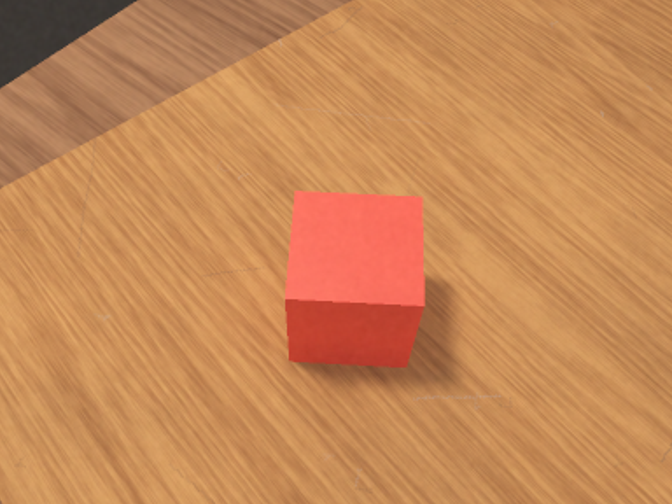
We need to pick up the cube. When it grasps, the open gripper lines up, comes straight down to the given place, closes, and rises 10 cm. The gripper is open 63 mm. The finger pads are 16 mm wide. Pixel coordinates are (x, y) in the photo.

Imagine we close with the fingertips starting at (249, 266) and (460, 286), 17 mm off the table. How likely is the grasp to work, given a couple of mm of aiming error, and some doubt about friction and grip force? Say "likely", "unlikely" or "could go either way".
likely
